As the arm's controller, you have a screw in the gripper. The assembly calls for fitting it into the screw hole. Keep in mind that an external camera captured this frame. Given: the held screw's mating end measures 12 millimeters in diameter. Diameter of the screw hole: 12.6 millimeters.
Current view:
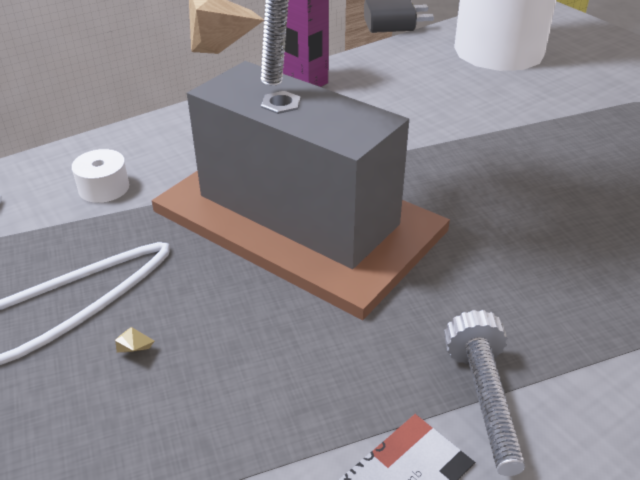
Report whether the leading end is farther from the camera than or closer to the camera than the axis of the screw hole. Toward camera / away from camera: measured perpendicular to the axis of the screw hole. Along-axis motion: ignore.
Farther
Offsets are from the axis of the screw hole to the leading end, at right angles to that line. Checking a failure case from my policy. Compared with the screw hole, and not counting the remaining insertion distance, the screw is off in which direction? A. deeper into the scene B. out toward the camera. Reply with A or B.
A
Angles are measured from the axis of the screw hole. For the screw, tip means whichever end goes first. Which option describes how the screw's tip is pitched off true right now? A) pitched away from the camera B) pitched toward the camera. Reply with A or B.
B
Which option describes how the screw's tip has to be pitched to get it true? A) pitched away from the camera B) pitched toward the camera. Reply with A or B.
A
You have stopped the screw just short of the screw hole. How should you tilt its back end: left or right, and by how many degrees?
Left, 7°
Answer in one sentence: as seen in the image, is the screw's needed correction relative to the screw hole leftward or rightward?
Its needed correction is rightward.
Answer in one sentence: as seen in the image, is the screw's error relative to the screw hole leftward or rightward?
Its error is leftward.
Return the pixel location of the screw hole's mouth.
(280, 100)
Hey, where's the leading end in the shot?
(271, 81)
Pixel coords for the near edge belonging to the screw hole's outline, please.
(281, 106)
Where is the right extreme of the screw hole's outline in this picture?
(292, 99)
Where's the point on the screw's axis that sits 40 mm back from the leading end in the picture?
(276, 9)
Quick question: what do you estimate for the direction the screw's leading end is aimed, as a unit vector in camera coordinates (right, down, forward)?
[-0.11, 0.79, 0.60]
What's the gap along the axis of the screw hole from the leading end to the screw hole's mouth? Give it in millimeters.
6 mm
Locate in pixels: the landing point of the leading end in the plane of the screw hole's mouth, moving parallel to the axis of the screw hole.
(271, 91)
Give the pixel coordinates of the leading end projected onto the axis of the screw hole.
(280, 90)
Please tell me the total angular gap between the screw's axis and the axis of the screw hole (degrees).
7°
